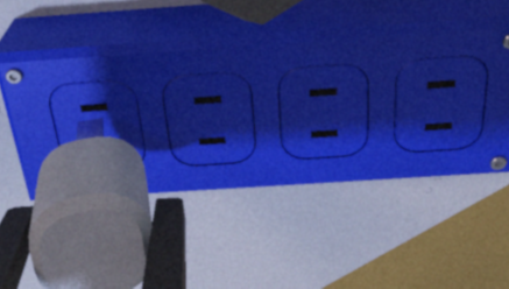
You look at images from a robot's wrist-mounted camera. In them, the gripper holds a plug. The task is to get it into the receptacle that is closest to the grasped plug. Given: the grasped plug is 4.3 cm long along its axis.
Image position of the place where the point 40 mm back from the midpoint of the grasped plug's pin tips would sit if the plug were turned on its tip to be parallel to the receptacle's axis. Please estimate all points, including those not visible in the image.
[57, 266]

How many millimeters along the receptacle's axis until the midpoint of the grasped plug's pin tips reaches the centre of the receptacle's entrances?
5.7 mm

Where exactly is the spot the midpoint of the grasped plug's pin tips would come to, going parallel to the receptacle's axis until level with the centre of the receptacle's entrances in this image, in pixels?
[98, 130]

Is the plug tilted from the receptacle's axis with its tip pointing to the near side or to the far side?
far side

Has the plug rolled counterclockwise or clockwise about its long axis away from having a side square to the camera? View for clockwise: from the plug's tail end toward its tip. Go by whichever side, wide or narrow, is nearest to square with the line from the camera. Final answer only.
counterclockwise

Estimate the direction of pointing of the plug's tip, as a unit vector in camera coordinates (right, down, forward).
[-0.17, -0.30, 0.94]

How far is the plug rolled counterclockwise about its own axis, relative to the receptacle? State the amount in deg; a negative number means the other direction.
0

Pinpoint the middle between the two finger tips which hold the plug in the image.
[97, 209]

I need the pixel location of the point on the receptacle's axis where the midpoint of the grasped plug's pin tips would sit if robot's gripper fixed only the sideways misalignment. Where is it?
[94, 141]

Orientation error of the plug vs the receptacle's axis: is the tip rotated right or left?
left

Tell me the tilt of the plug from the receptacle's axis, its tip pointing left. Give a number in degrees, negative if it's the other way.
8

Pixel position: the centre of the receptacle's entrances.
[98, 128]

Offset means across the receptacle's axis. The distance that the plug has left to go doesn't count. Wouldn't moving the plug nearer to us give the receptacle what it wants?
Yes
